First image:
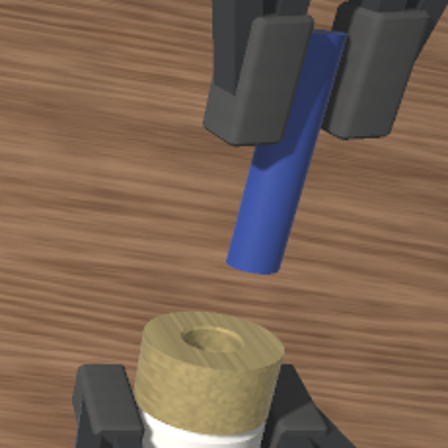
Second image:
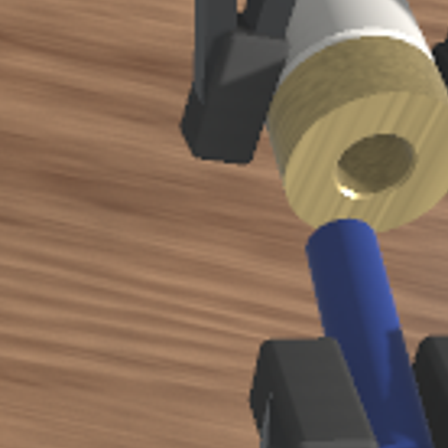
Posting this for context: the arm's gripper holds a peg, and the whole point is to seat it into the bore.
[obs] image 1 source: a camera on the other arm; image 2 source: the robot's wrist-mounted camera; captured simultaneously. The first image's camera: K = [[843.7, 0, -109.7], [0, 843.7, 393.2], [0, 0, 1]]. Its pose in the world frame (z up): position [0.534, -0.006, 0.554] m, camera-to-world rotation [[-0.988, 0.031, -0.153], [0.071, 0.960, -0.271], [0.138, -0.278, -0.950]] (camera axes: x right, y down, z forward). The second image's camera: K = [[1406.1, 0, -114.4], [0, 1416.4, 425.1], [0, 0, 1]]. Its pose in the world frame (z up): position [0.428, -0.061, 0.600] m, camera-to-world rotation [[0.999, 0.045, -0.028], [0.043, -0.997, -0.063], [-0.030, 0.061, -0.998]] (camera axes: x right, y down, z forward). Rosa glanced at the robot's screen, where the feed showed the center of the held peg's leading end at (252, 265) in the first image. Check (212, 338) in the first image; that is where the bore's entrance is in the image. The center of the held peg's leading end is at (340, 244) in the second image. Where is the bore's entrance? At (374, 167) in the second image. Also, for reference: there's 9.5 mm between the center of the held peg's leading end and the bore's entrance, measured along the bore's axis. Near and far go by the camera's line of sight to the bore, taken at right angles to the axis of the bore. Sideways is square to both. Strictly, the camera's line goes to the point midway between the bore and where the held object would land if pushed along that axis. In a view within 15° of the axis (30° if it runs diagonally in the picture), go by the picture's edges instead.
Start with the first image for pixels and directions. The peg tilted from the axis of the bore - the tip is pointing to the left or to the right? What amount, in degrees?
left, 2°
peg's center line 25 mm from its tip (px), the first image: (306, 66)
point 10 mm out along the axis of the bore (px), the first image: (227, 269)
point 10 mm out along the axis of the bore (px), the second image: (398, 231)
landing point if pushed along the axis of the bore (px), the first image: (238, 329)
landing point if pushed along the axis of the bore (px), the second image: (321, 184)
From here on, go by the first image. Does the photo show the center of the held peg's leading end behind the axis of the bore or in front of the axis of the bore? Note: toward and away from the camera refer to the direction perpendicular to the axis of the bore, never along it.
behind
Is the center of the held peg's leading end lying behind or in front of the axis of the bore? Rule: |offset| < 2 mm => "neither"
behind
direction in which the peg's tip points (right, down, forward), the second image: [0.05, -0.74, 0.67]
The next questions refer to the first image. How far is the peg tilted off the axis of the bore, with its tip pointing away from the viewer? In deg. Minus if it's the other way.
-2
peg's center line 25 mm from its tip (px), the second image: (387, 435)
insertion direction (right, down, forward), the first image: [0.00, 0.87, 0.50]
